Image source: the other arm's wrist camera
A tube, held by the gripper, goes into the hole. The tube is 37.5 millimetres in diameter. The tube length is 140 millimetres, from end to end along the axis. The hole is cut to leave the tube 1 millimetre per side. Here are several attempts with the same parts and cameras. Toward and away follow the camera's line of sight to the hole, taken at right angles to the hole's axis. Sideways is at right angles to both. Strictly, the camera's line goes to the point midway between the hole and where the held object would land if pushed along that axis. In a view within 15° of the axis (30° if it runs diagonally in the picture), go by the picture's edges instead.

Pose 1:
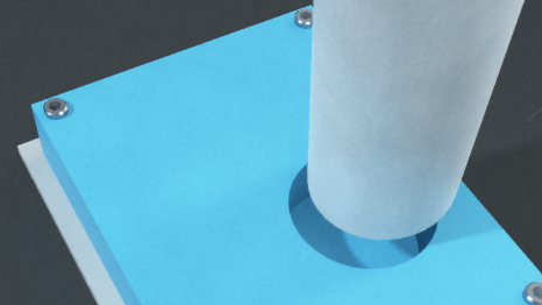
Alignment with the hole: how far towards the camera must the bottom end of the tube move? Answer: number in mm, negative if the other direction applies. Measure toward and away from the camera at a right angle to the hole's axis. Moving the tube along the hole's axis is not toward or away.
4.3

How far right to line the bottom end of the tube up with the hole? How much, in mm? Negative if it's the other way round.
-1.9

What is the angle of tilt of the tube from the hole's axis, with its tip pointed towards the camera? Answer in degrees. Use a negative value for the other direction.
-6

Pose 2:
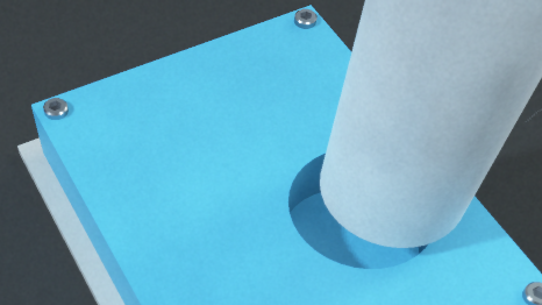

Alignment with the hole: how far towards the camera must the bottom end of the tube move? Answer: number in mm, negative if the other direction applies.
3.7

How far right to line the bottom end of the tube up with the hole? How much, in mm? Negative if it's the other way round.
-5.5

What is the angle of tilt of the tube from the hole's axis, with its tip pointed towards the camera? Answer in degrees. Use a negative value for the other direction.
0

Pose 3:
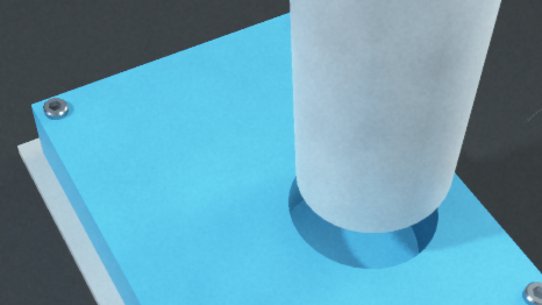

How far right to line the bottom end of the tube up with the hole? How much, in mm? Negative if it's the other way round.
0.7

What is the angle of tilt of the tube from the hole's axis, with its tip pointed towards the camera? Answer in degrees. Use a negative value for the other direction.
-5

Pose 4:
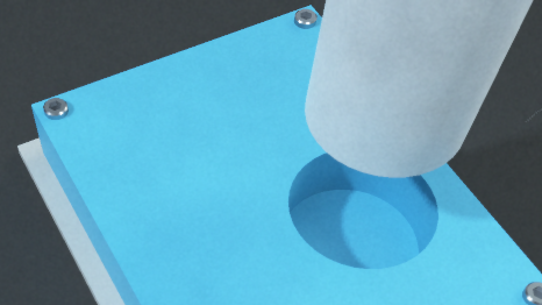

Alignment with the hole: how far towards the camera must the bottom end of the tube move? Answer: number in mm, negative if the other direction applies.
4.8

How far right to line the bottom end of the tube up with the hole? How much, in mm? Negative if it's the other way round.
2.2

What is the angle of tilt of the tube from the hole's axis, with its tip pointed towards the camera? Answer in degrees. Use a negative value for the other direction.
0

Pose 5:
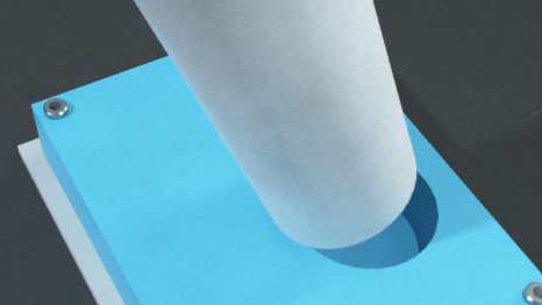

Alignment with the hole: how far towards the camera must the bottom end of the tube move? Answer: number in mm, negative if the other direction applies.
-3.3

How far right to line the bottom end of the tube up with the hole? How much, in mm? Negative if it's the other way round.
7.6

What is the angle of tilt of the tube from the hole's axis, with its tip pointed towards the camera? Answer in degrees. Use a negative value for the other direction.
-12

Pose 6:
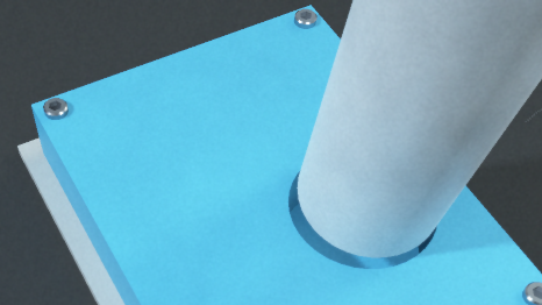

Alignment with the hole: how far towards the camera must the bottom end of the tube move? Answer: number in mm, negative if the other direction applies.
0.7

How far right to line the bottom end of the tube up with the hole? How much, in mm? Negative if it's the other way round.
-0.5

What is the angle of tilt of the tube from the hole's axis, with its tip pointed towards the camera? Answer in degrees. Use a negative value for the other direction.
-6
